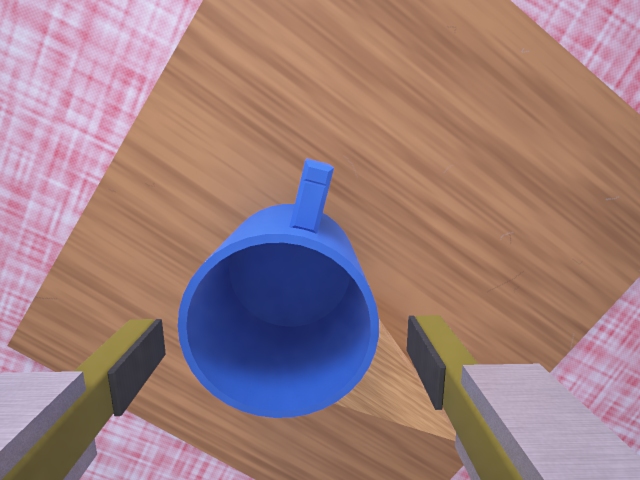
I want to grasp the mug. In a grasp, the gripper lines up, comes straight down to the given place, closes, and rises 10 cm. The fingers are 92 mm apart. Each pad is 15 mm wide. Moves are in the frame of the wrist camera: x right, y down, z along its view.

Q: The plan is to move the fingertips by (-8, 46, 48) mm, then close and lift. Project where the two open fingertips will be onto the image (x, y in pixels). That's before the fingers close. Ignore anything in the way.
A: (187, 402) and (368, 398)

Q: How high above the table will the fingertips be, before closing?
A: 56 mm

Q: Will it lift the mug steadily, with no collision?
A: No.
